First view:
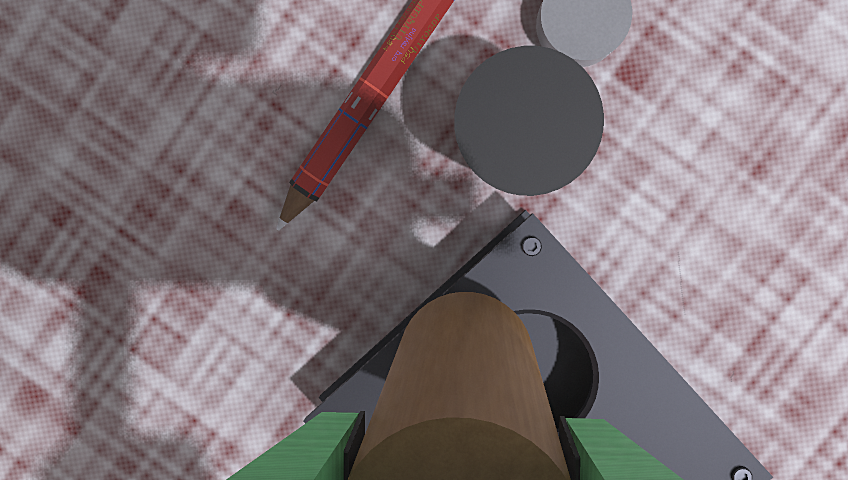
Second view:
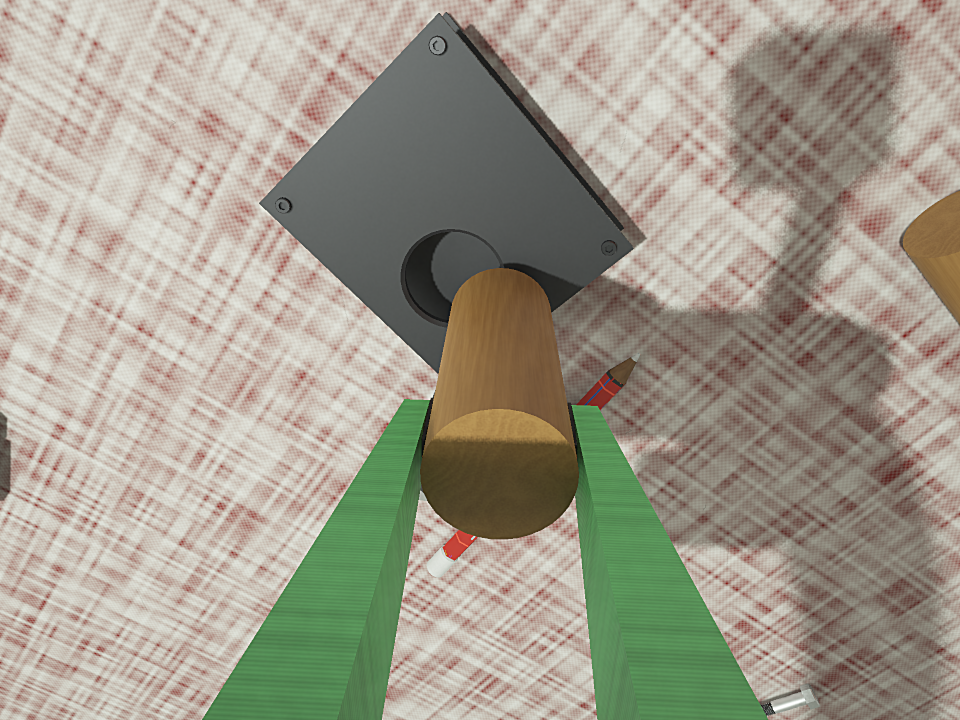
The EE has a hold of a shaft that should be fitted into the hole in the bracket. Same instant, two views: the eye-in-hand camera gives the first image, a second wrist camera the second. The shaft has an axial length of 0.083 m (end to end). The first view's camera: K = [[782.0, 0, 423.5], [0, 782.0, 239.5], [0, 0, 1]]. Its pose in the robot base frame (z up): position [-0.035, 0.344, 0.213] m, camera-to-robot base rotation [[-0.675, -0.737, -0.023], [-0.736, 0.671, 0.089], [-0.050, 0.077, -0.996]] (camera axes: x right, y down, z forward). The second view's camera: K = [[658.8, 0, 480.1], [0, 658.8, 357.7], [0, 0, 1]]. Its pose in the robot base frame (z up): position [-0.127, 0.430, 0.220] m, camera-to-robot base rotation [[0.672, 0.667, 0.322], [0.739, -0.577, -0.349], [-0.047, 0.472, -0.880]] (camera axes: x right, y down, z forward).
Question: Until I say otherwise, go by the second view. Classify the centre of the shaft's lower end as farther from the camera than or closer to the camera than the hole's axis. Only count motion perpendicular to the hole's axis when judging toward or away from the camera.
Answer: farther
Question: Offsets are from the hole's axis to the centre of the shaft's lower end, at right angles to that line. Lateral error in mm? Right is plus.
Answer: 16.2 mm
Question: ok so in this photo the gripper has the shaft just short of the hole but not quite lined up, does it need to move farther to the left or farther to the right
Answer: farther to the left
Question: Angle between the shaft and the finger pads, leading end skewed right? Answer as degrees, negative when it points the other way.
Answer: -1
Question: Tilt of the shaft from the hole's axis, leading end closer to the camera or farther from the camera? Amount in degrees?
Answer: farther, 3 deg
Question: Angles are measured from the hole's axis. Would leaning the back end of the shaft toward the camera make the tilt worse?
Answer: Yes
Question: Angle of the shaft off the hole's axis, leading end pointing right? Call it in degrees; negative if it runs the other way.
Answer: -1
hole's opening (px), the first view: (529,377)
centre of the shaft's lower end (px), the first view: (465,357)
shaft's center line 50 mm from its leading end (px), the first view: (462,438)
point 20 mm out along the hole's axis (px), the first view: (536,401)
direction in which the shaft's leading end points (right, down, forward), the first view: [0.07, -0.12, 0.99]
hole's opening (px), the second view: (453,280)
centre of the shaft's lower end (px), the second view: (500,316)
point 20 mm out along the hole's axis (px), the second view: (447,305)
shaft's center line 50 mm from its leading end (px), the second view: (499,394)
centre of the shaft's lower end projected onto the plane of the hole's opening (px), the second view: (501,302)
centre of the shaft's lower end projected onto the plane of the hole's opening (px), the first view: (465,348)
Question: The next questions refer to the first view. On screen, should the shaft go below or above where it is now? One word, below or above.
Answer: below
